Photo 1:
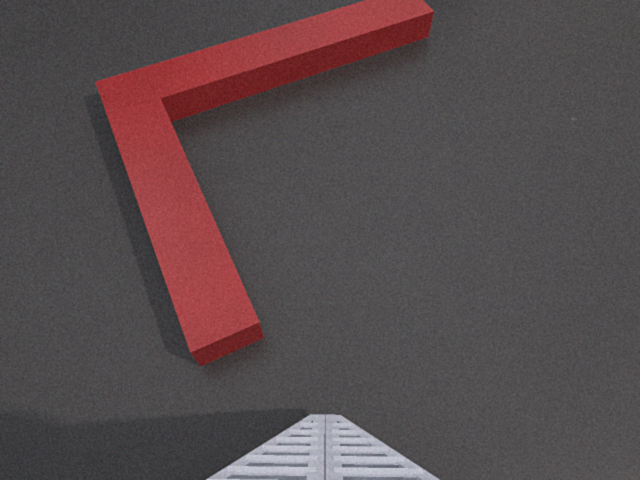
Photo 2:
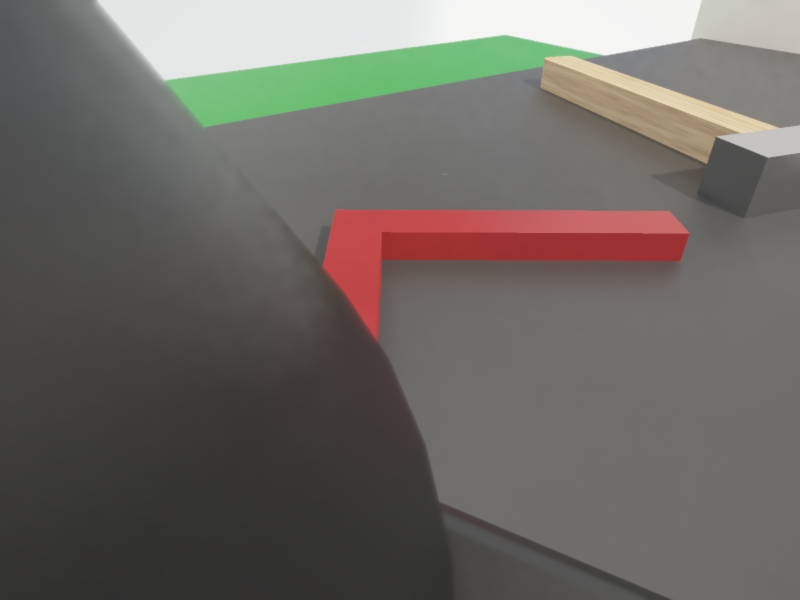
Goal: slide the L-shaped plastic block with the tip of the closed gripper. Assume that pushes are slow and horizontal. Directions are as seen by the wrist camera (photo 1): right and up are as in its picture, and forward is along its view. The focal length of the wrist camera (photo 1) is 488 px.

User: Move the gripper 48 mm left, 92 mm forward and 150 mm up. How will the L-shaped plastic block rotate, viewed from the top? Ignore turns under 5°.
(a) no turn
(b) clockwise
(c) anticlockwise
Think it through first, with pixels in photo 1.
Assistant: The push goes from [325, 434] to [218, 26].
In photo 1, it goes mostly up.
The center of mass is at [240, 114].
The push's line passes through the center of mass.
Pushing up, through the center of mass, slides it with almost no turn.
Answer: a
